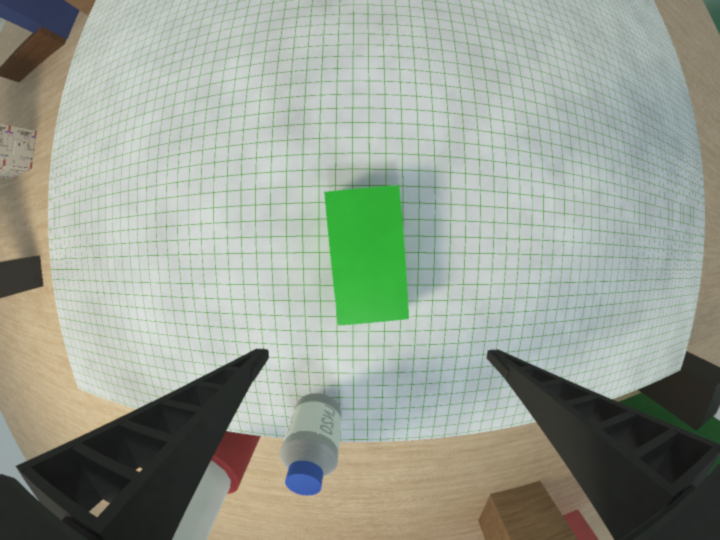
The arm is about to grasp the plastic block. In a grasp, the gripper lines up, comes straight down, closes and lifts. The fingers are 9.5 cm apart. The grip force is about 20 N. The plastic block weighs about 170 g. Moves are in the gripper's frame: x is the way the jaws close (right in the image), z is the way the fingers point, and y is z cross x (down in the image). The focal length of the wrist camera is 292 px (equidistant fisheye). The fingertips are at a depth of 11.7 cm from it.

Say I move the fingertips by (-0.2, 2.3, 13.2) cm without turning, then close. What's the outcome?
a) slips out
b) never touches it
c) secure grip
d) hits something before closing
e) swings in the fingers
a

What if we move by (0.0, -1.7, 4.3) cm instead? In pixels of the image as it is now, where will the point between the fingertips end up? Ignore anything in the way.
(376, 293)

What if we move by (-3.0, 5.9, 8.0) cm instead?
(329, 381)

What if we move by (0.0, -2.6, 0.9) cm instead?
(381, 293)

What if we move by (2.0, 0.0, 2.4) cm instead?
(417, 336)

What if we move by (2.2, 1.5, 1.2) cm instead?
(423, 374)

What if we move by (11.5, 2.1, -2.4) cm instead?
(609, 397)

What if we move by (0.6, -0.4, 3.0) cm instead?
(389, 325)
